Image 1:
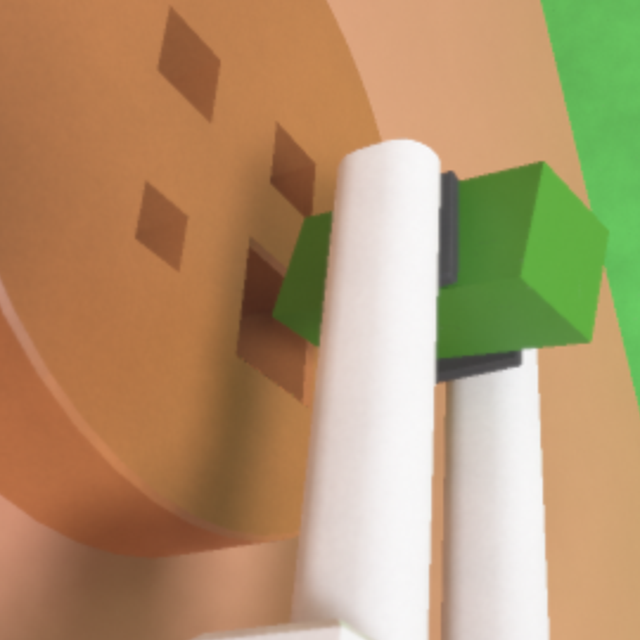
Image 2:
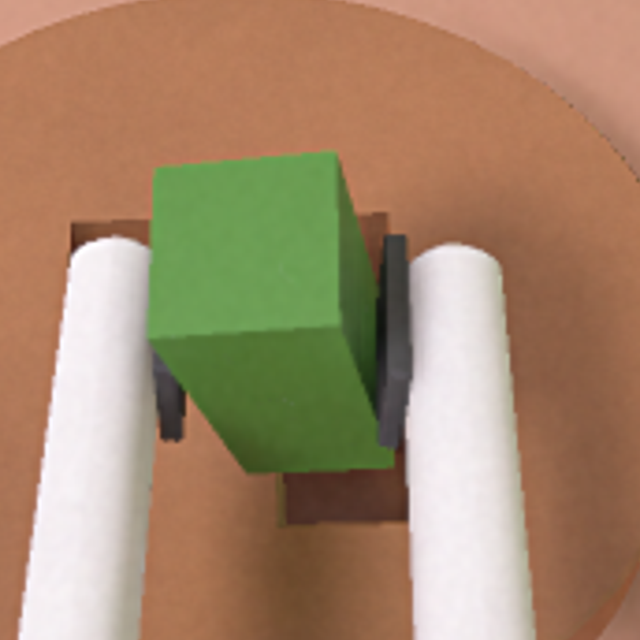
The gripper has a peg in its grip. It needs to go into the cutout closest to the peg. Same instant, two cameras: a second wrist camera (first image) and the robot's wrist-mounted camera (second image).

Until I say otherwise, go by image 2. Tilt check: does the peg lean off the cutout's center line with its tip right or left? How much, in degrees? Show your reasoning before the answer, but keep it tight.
Tip at [318, 400]
30 mm back along its center line: [268, 296]
If it were straight, that would be at [329, 233]
The difference has a component of 53.4 px left
At about 10.51 px/mm, that's 53.4 / 10.51 = 5.1 mm
Its rear end leans asin(5.1 / 30) = 10° that way, so its tip points right
Final answer: right, 10 degrees
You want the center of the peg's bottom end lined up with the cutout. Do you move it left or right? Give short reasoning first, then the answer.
Tip at [318, 400], cutout at [361, 447]
Gap along the axis ≈ 11.5 mm
Pushed straight in, it lands at [315, 451]
Its miss has a component of 44.9 px left
Scale that way ≈ 8.36 px/mm
Offset = 44.9 / 8.36 = 5.4 mm
Final answer: right
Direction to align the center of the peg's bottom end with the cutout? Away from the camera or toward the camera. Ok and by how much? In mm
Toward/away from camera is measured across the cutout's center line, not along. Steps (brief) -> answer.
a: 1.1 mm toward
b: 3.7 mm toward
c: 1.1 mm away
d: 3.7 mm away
Image 2: tip at [318, 400], cutout at [361, 447]
Image 1: tip at [326, 293], cutout at [280, 323]
Let g be the gap along the axis, d the offset away from image 2's camera, and s the offset to the right in image 2
s ≈ -5.4 mm
In image 2 it looks 4.7 mm out along the axis: 0.51 g + 0.86 d + 0.03 s = 4.7
In image 1 it looks 7.6 mm out along the axis: 0.87 g + 0.33 d + 0.37 s = 7.6
Solving: g = 11.5 mm, d = -1.1 mm
Final answer: c
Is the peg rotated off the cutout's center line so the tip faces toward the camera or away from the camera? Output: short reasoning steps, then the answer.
Tip at [318, 400]
30 mm back along its center line: [268, 296]
If it were straight, that would be at [329, 233]
The difference has a component of 59.3 px toward the camera
At about 8.33 px/mm, that's 59.3 / 8.33 = 7.1 mm
Its rear end leans asin(7.1 / 30) = 14° that way, so its tip points away from the camera
Final answer: away
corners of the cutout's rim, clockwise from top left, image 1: [252, 243], [314, 298], [307, 401], [240, 351]
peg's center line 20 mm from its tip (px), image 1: [430, 275]
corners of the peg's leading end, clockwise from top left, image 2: [247, 336], [389, 327], [394, 467], [246, 474]
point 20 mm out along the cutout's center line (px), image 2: [371, 354]
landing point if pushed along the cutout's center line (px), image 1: [261, 309]
